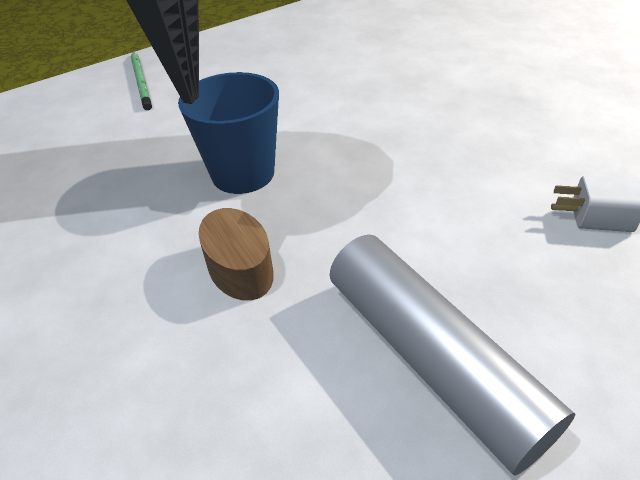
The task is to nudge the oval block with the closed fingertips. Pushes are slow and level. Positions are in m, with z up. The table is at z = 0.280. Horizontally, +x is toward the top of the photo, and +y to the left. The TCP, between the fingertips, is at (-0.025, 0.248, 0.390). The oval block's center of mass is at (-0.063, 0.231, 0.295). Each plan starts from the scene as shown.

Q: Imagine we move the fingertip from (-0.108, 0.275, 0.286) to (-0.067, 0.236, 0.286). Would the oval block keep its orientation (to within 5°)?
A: Yes.

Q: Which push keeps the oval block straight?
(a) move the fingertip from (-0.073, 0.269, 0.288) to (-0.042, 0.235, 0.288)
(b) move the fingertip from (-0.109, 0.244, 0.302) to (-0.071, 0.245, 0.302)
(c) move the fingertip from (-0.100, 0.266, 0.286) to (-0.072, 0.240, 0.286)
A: (c)
